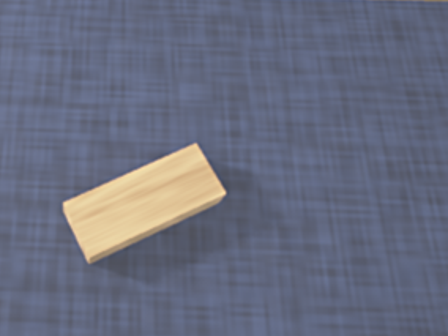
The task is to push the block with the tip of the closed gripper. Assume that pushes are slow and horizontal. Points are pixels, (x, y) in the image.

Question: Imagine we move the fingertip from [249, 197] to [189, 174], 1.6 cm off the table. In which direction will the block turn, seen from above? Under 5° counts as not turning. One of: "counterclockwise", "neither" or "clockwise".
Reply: counterclockwise
